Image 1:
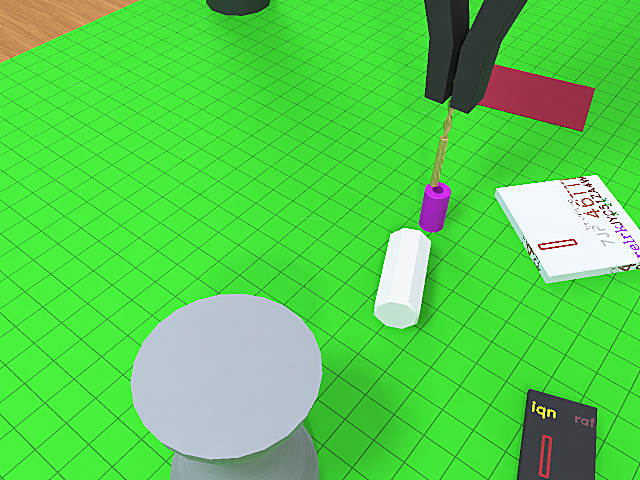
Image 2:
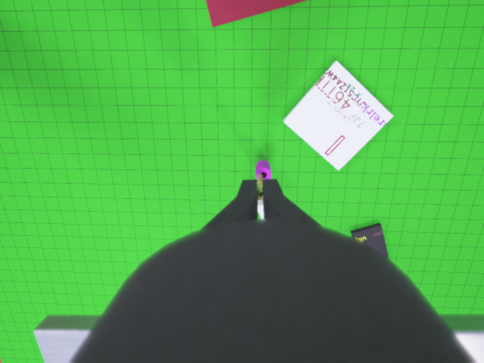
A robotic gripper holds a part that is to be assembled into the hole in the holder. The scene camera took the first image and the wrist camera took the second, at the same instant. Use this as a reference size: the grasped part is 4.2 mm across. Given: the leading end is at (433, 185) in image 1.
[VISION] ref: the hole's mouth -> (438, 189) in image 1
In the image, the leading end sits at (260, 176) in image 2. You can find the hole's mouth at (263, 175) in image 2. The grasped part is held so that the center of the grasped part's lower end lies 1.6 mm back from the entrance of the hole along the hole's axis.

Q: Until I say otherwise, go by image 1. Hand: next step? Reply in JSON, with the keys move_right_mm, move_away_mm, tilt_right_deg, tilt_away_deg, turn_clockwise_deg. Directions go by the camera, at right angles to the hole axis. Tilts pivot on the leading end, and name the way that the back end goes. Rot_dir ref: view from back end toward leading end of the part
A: {"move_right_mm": 2.6, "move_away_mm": -1.0, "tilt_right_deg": -1, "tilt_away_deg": -5, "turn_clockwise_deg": 0}
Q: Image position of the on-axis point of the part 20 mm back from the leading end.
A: (441, 151)
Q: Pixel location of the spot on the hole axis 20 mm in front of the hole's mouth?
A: (444, 158)
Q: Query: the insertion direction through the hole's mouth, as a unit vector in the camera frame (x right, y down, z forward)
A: [-0.01, 0.69, 0.72]
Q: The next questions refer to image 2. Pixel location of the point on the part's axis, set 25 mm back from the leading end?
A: (260, 183)
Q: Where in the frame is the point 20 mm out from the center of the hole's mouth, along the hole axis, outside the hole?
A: (264, 183)
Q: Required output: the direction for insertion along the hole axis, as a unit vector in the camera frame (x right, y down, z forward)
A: [0.05, -0.32, 0.95]
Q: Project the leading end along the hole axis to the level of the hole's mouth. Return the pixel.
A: (260, 175)
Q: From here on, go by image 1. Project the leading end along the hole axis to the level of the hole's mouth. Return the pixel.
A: (433, 187)
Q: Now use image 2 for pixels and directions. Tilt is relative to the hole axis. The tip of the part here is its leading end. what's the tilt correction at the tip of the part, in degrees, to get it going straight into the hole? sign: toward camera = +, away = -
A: +6°
